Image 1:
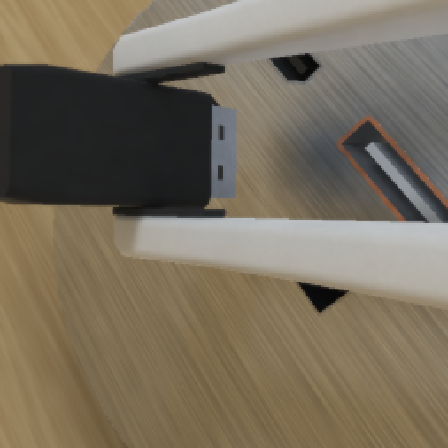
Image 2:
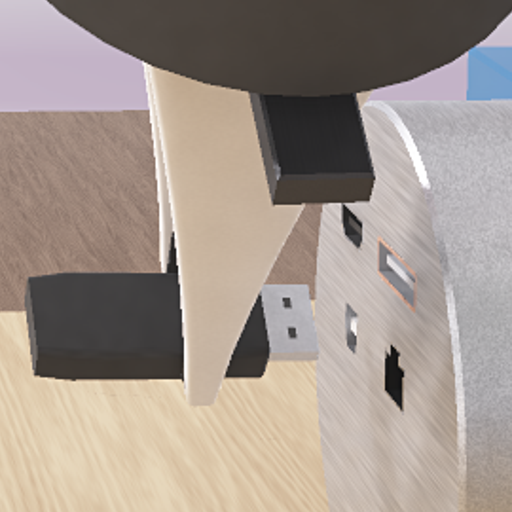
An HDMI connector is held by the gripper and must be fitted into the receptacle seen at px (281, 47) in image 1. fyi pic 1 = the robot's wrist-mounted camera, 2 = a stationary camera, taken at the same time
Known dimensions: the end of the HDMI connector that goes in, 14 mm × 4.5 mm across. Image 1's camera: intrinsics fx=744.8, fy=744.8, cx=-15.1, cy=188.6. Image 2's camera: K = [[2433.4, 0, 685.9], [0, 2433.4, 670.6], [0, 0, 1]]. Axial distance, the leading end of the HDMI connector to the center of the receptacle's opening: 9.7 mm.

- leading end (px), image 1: [224, 154]
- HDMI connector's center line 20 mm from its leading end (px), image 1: [141, 146]
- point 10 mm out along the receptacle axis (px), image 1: [243, 39]
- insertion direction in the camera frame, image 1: [0.81, 0.01, 0.59]
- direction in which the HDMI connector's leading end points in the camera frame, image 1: [0.79, 0.03, 0.61]
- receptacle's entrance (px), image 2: [352, 227]
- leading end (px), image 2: [311, 325]
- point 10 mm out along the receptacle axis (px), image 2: [296, 228]
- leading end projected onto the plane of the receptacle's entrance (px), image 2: [366, 323]
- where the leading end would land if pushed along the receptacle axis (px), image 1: [260, 156]
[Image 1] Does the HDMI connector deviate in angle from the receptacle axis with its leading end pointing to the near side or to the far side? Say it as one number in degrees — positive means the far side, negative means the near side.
+1
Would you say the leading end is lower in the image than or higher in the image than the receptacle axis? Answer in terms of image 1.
lower
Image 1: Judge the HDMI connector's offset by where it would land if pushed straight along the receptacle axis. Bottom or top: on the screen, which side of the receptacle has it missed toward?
bottom
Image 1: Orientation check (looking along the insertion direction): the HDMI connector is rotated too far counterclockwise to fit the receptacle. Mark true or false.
False
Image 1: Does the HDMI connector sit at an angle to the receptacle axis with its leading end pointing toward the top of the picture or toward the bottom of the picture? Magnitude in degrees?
1° down
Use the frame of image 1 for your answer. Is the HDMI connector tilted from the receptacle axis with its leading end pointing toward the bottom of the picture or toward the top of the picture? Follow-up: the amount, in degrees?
1° down
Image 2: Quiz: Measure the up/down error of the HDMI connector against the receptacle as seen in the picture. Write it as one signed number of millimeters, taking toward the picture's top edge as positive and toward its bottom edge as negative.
-16.7 mm
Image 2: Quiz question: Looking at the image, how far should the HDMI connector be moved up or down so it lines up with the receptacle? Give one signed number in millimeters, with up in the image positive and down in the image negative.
+16.7 mm
